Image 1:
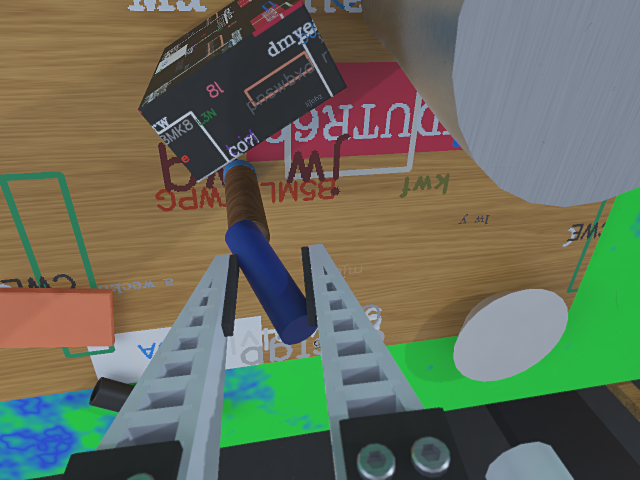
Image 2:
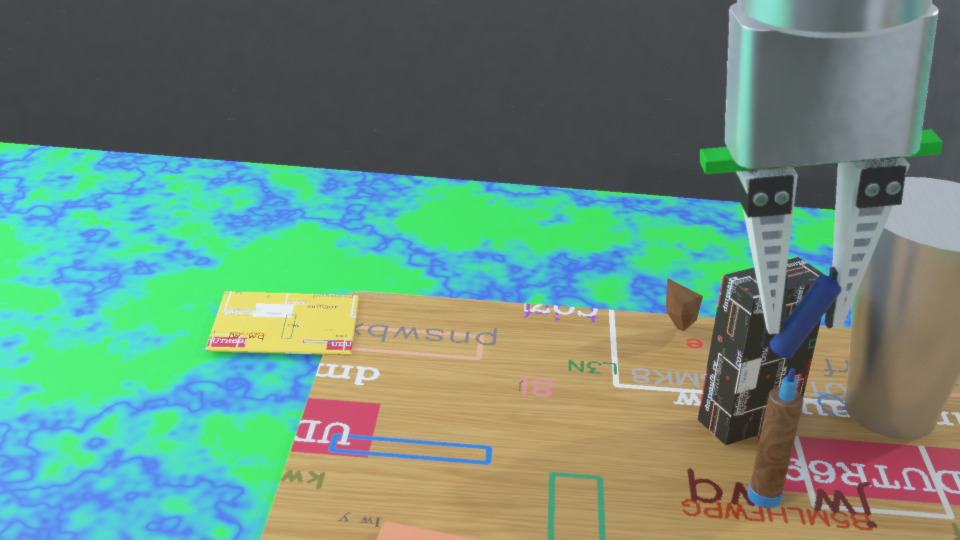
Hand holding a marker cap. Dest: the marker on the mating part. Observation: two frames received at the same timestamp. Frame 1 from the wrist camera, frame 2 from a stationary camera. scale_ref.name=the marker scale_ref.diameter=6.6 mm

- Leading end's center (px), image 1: (241, 233)
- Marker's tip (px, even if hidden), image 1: (253, 261)
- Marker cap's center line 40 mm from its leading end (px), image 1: (300, 329)
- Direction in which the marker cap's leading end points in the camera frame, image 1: [-0.49, -0.61, 0.63]
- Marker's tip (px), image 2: (792, 369)
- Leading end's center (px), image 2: (781, 349)
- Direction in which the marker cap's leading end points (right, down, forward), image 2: [-0.33, 0.71, 0.63]
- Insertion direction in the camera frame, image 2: [-0.05, 0.87, 0.50]
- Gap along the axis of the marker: 2 mm
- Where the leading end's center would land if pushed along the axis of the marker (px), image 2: (780, 353)
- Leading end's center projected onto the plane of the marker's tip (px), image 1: (240, 230)
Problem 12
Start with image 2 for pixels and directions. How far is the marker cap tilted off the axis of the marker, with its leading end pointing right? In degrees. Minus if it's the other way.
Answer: -19.5
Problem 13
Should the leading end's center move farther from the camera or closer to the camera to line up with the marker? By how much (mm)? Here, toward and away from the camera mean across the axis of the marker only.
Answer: Closer, 11 mm
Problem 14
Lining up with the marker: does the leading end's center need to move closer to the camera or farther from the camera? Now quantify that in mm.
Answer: Closer, 11 mm
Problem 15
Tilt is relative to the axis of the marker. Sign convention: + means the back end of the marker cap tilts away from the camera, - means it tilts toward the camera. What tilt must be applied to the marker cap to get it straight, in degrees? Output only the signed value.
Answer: +5.3
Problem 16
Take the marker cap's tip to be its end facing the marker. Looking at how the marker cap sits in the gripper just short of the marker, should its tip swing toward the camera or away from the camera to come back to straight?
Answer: Its tip should swing 5.3° toward the camera.
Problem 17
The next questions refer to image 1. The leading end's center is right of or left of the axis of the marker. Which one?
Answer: Left
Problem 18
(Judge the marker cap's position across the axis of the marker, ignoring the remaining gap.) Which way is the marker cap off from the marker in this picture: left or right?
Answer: left
